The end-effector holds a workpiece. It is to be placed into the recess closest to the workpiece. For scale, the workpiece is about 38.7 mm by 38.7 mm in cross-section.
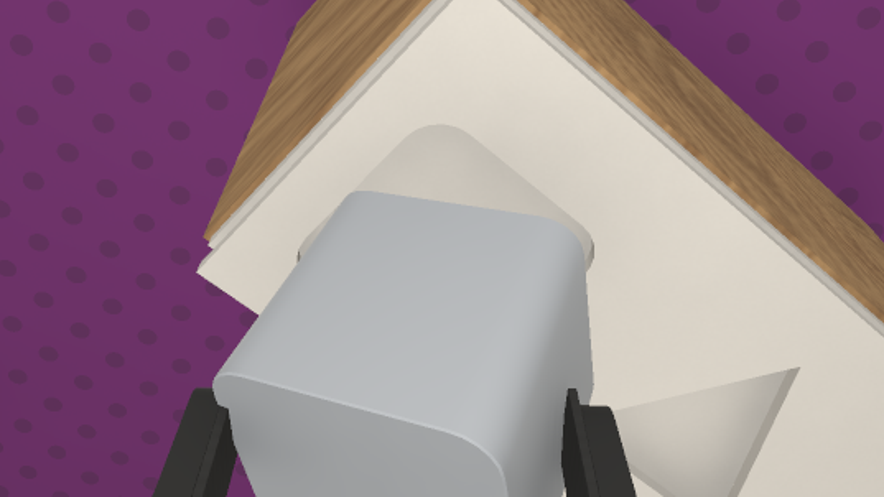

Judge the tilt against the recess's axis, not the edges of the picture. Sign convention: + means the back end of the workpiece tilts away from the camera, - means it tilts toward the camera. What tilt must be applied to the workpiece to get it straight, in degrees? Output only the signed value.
-10
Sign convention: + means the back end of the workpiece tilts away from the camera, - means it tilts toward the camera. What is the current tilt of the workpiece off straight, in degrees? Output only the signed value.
+10
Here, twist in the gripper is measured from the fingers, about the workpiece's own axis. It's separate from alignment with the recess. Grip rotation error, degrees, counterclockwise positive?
+12°
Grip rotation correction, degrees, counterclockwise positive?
-12°
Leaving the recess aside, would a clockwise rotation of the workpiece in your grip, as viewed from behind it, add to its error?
No
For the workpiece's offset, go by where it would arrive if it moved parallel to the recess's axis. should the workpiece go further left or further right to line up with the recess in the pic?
further left
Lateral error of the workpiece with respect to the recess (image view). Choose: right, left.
Right
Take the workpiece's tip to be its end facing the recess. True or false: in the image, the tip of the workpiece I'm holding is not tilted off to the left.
True
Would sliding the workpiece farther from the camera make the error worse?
No
